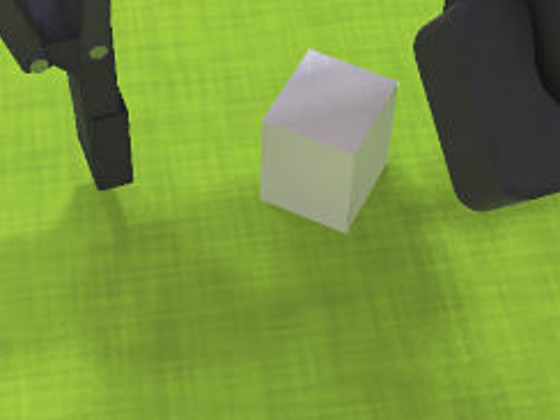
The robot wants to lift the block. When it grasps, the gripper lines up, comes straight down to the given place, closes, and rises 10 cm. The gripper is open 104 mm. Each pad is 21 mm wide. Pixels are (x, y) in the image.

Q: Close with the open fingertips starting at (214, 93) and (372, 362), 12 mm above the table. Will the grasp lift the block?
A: No
